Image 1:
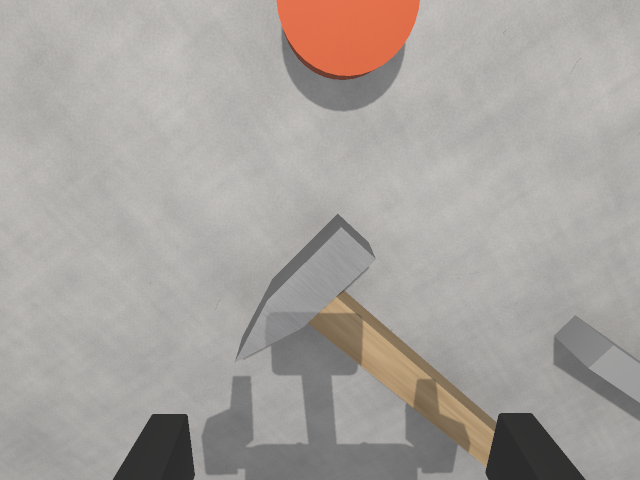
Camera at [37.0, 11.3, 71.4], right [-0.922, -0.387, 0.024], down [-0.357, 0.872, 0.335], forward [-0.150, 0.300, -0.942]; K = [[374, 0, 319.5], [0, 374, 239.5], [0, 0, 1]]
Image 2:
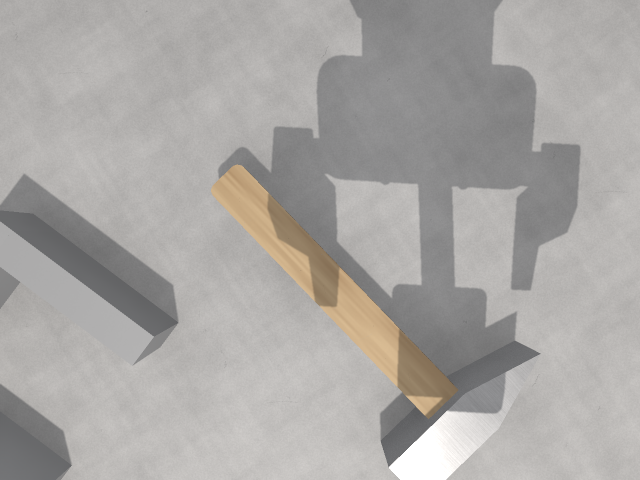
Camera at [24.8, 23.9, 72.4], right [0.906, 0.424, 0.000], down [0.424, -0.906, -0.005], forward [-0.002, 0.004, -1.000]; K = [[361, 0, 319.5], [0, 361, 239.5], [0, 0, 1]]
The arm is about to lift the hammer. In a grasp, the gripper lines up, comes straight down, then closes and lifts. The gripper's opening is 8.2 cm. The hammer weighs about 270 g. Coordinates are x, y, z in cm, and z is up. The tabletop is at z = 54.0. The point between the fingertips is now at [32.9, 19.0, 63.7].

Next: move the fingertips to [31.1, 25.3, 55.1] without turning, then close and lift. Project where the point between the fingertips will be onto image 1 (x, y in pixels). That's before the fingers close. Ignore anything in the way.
[312, 401]

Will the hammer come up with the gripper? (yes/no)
no

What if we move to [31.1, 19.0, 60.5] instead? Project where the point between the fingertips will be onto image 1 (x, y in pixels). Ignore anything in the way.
[380, 384]

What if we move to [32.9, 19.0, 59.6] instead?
[334, 352]
